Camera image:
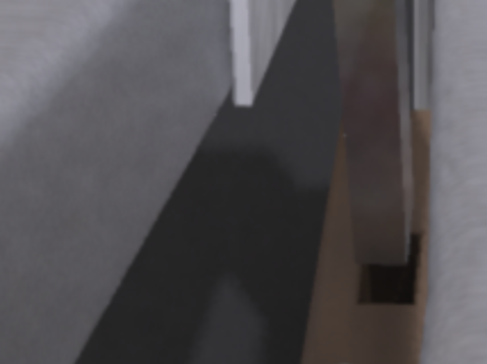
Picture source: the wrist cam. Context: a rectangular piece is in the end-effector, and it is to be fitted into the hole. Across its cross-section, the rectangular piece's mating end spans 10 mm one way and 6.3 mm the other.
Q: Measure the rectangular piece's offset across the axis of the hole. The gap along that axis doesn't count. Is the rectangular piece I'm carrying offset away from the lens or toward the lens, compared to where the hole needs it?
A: It's offset away from the lens.
